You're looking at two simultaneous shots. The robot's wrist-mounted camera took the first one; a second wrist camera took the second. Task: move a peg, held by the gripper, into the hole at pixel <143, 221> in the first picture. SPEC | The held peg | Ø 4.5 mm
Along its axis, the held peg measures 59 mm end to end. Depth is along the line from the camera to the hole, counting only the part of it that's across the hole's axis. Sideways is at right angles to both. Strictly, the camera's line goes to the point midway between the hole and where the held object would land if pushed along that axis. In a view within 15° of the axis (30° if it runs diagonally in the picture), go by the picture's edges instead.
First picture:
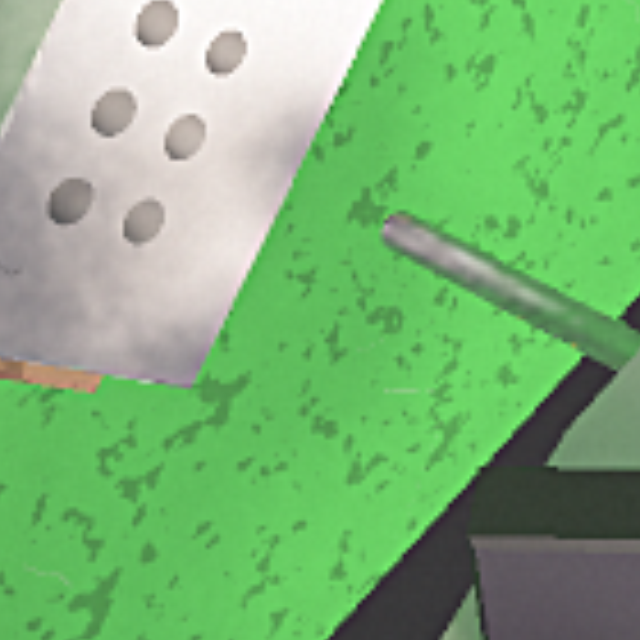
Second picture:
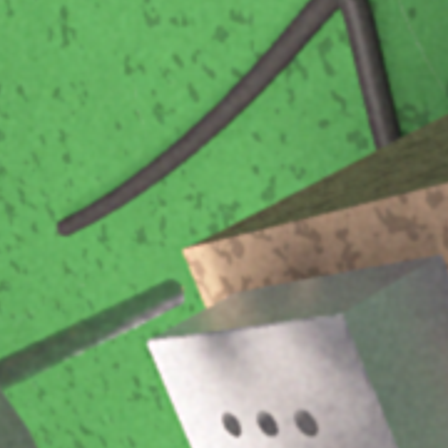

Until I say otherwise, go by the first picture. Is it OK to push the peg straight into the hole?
No. Move the peg 13 mm toward the bottom of the picture and 24 mm to the near side. Then push it straight in.
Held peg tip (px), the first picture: (390, 226)
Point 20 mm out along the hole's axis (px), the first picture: (280, 308)
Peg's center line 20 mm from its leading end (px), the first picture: (529, 299)
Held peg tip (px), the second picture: (178, 290)
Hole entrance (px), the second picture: (305, 423)
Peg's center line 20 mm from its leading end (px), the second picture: (76, 339)
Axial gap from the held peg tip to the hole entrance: 6 mm
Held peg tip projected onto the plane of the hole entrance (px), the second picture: (207, 274)
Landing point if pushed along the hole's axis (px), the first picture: (351, 203)

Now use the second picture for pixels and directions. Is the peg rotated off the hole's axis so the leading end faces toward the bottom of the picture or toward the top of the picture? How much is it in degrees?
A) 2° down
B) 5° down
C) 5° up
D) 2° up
A
